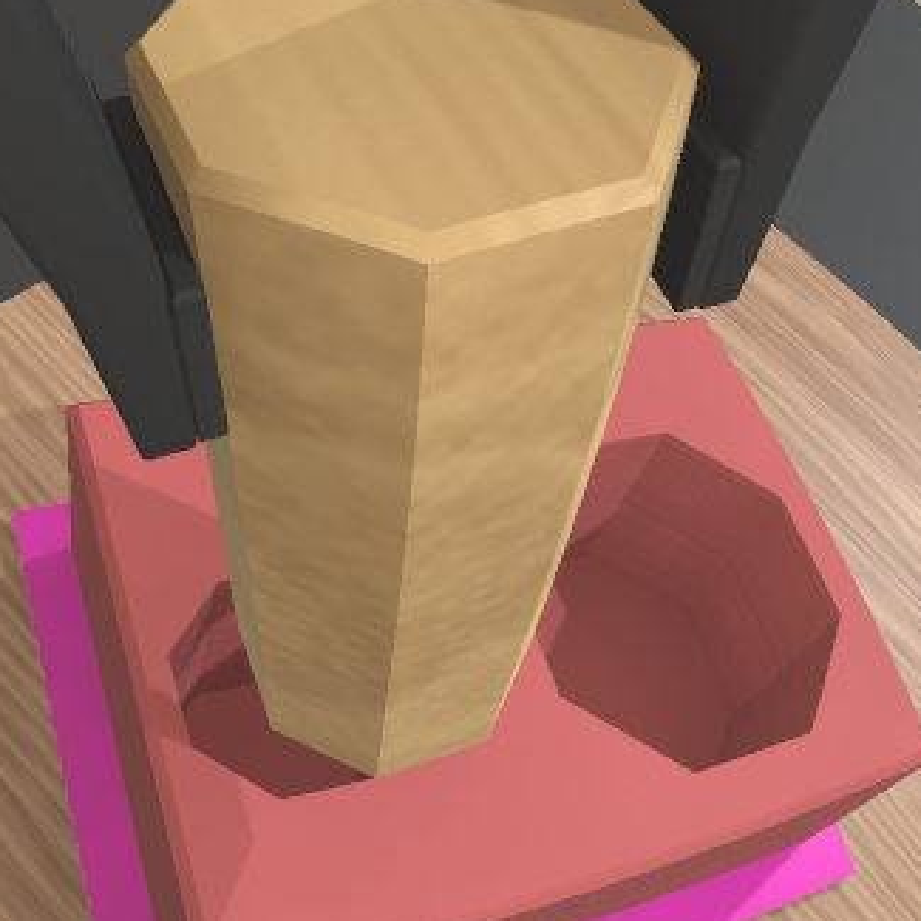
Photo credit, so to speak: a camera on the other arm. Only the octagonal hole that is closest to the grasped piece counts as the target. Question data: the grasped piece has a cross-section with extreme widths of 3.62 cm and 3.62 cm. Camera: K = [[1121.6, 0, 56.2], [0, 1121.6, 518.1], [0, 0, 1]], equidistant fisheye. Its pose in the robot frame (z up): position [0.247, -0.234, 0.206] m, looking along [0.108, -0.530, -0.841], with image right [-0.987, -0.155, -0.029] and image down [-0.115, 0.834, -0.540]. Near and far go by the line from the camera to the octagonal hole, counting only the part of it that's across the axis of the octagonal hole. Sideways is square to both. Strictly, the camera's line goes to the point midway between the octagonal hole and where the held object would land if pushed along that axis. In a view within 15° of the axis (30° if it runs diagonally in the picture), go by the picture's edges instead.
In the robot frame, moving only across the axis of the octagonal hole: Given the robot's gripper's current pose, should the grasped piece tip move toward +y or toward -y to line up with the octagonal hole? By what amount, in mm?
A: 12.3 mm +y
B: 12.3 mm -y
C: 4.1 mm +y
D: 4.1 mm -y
D
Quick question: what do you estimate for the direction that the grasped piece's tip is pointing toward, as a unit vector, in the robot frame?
[-0.18, -0.06, -0.98]
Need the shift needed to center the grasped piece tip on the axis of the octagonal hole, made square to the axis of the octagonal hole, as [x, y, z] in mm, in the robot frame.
[8.5, -4.1, 0.0]
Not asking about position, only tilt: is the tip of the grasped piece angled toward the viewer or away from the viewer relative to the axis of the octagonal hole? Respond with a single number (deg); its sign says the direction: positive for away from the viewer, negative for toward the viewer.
6.6
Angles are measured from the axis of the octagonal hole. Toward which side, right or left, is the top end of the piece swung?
left
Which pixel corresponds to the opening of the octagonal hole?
(297, 676)
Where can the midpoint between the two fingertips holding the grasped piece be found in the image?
(413, 271)
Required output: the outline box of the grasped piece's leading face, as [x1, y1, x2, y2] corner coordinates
[253, 525, 512, 765]
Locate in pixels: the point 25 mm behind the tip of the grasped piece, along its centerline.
(393, 549)
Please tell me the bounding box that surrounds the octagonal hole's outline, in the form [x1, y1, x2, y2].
[171, 567, 418, 796]
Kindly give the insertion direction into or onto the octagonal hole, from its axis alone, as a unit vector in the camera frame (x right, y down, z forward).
[0.03, 0.54, 0.84]
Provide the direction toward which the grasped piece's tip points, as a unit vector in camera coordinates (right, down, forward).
[0.22, 0.50, 0.84]
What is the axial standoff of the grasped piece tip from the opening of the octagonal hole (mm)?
22.4
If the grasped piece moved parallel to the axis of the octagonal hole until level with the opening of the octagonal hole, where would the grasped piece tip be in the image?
(350, 706)
